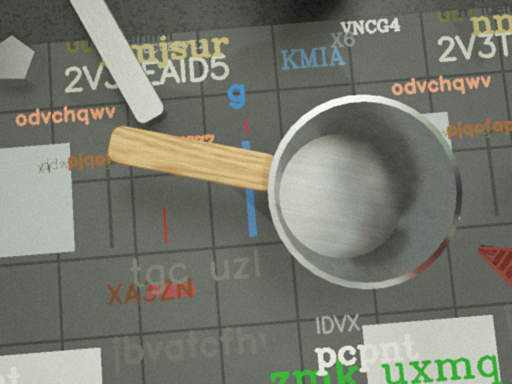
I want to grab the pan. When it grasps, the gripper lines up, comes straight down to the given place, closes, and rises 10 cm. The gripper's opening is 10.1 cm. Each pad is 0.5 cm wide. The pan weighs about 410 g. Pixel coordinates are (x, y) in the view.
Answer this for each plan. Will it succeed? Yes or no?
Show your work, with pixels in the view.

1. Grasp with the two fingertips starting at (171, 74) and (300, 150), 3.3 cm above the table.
Way in: clear.
The fingers overlap it by 2.5 cm from their tips.
Width at the pads: 0.6 cm
Once gripped, the pads press on it about 5° from head-on.
Weight: about 410 g
Center of mass: (338, 191), 4.7 cm horizontally from the middle of where it's gripped
The pads can hold that.
Answer: Yes
